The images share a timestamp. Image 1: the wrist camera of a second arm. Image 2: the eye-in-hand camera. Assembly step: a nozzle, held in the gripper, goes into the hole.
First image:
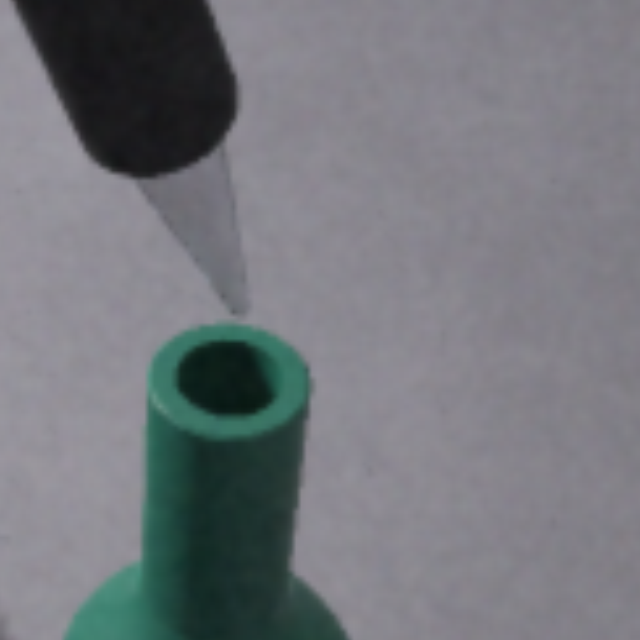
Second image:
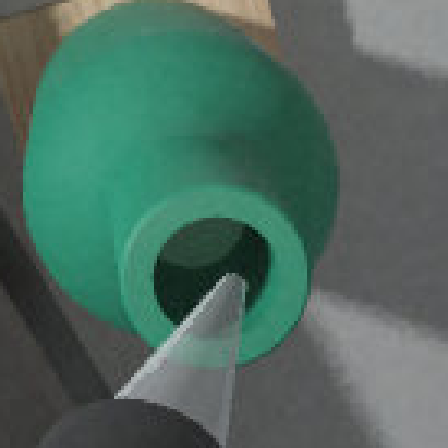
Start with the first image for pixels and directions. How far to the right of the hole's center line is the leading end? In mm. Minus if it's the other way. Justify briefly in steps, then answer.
Leading end at (241, 309), hole at (229, 377)
Gap along the axis ≈ 8.5 mm
Pushed straight in, it lands at (236, 369)
Its miss has a component of 6.8 px to the right
Scale that way ≈ 9.86 px/mm
Offset = 6.8 / 9.86 = 0.7 mm
=> +0.7
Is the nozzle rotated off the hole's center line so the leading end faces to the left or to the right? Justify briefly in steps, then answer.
Leading end at (241, 309)
30 mm back along its center line: (166, 131)
If it were straight, that would be at (260, 66)
The difference has a component of 87.9 px to the left
At about 11.36 px/mm, that's 87.9 / 11.36 = 7.7 mm
Its tail end leans asin(7.7 / 30) = 15° that way, so its leading end points to the right
=> right
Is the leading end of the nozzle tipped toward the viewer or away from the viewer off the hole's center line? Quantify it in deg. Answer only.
away, 15°
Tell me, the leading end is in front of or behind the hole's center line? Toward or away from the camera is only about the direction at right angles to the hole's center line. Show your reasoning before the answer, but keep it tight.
The first image: leading end at (241, 309), hole at (229, 377)
The second image: leading end at (233, 284), hole at (216, 278)
Let g be the gap along the axis, d the offset away from the first image's camera, and s the offset to the right in the first image
s ≈ 0.7 mm
In the first image it looks 6.9 mm out along the axis: 0.7 g + 0.72 d = 6.9
In the second image it looks 1.0 mm out along the axis: 0.22 g - 0.89 d + 0.4 s = 1.0
Solving: g = 8.5 mm, d = 1.3 mm
=> behind
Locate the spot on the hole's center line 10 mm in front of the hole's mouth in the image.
(234, 306)
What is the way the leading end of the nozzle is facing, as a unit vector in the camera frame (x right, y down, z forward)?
[0.30, 0.51, 0.80]
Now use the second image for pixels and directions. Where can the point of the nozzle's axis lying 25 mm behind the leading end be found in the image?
(164, 432)
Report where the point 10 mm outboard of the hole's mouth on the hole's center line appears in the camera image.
(225, 303)
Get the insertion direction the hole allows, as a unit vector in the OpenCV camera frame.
[0.02, -0.18, 0.98]
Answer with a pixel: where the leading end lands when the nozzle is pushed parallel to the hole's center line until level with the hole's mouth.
(225, 264)
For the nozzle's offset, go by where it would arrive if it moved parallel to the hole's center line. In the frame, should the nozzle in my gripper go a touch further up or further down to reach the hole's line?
down
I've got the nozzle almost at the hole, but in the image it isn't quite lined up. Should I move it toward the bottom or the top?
bottom
